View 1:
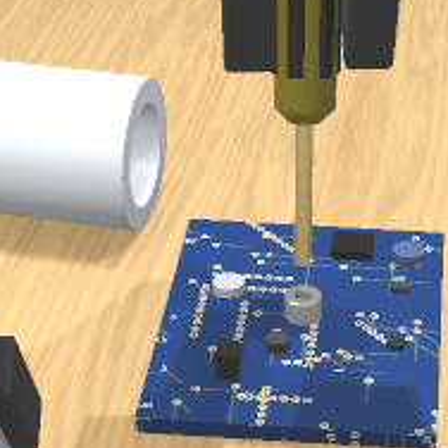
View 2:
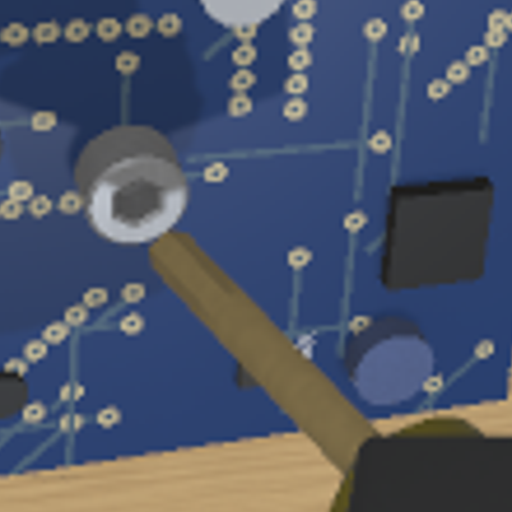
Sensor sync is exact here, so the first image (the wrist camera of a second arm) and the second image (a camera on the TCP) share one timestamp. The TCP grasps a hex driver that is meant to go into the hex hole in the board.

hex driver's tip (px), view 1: (302, 264)
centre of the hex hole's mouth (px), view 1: (303, 294)
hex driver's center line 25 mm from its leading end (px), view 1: (304, 148)
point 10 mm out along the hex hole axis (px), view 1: (303, 254)
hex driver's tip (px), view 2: (167, 247)
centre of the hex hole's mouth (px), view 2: (138, 203)
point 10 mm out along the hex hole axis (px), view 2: (165, 274)
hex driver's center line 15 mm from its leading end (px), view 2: (265, 351)
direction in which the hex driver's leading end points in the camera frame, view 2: [-0.62, -0.37, 0.69]
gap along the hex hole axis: 6.8 mm
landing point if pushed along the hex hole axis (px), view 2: (149, 200)
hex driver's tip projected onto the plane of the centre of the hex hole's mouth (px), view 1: (302, 292)

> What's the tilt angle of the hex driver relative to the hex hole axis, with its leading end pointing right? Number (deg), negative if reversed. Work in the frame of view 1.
0

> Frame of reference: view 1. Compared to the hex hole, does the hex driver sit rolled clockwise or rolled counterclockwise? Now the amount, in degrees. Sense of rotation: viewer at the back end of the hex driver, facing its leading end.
Unclear from this view: probably between 12° clockwise and 17° counterclockwise. A closer look or another angle would help.

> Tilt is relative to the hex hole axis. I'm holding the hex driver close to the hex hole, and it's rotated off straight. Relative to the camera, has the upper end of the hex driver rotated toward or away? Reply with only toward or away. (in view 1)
away

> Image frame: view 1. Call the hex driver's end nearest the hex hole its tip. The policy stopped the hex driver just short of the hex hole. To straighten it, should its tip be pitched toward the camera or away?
Its tip should be pitched away from the camera.

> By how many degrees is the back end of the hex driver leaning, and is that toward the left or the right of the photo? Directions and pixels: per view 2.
14°, toward the right.

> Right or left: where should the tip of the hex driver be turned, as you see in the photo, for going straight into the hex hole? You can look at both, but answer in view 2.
right
